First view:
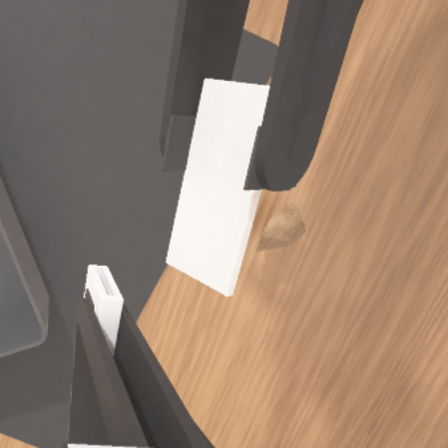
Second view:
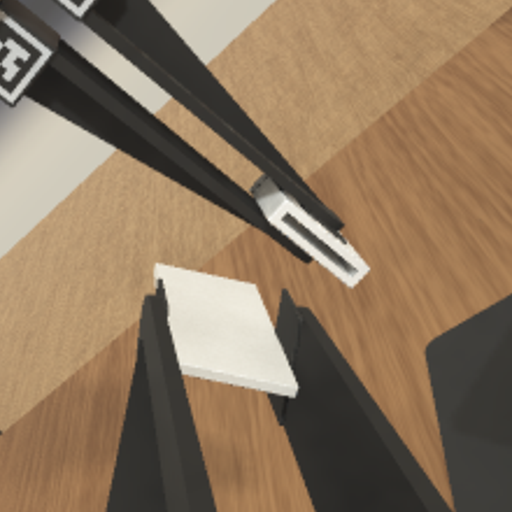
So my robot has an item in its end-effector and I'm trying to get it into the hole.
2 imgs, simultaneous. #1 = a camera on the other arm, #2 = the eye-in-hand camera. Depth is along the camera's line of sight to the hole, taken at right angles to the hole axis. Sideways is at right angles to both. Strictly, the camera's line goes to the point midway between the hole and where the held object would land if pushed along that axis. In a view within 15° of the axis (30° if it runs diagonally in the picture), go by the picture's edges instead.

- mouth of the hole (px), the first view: (104, 280)
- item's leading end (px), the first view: (197, 278)
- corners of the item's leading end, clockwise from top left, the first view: (165, 263), (171, 262), (232, 295), (226, 296)
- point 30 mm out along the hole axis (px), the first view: (118, 190)
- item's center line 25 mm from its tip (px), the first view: (217, 193)
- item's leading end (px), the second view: (204, 277)
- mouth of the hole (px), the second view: (320, 245)
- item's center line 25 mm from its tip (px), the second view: (215, 318)
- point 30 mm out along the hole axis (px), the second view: (354, 292)
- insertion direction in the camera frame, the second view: [-0.03, -0.32, 0.95]
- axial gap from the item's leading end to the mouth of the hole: 11 mm
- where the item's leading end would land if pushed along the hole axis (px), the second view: (199, 261)
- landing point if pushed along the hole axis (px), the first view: (189, 312)

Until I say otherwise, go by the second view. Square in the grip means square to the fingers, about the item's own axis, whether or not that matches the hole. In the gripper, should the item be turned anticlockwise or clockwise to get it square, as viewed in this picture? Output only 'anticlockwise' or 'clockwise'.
anticlockwise

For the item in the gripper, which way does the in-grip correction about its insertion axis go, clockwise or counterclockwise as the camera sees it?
counterclockwise

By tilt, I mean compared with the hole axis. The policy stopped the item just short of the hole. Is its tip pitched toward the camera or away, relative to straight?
Its tip is pitched away from the camera.

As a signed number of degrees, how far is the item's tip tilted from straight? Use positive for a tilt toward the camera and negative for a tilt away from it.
-2°

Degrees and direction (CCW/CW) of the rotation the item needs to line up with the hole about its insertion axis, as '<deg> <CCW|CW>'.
27 CW

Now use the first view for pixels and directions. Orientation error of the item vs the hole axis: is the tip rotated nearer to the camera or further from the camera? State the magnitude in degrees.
2° further

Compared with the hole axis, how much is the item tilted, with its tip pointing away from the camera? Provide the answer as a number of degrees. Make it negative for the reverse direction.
2
